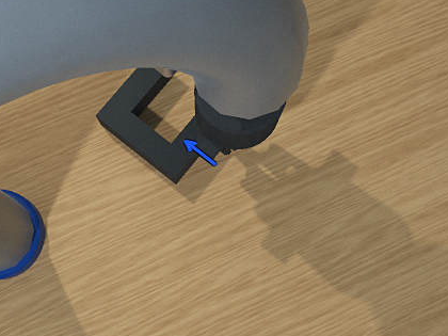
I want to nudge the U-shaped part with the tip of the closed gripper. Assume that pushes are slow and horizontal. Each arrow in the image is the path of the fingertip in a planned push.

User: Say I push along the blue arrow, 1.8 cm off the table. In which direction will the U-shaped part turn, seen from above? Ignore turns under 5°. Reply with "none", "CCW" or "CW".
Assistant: none
